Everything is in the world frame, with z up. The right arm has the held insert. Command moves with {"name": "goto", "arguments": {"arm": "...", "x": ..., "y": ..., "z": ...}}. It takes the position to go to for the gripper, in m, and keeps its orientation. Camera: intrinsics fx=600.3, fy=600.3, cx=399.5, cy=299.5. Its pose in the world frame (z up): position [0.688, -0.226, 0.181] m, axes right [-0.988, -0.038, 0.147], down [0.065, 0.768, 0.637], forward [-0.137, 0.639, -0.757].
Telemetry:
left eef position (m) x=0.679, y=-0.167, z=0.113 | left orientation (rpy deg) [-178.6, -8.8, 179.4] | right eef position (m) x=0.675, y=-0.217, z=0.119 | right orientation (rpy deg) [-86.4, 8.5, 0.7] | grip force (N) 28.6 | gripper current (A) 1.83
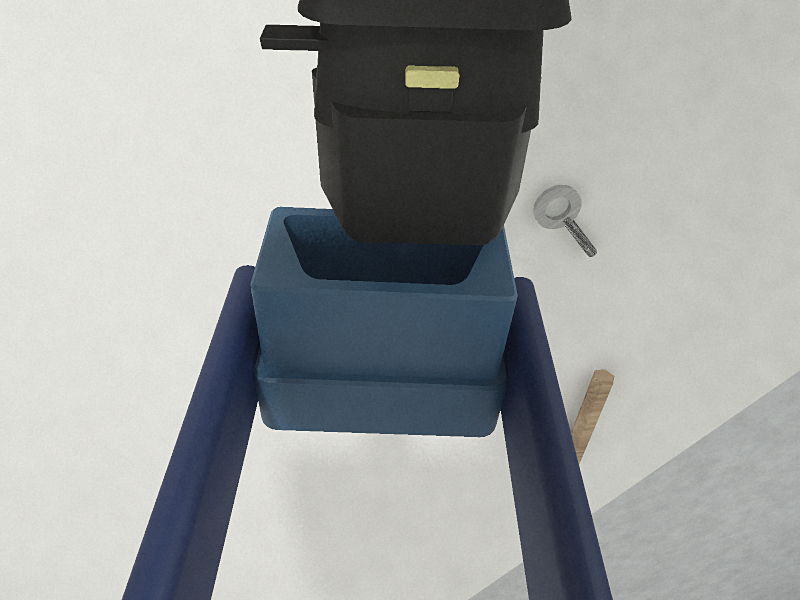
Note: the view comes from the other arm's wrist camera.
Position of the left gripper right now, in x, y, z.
x=0.679, y=-0.167, z=0.113
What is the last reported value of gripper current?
1.83 A
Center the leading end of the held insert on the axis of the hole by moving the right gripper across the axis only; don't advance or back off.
{"name": "goto", "arguments": {"arm": "right", "x": 0.680, "y": -0.217, "z": 0.124}}
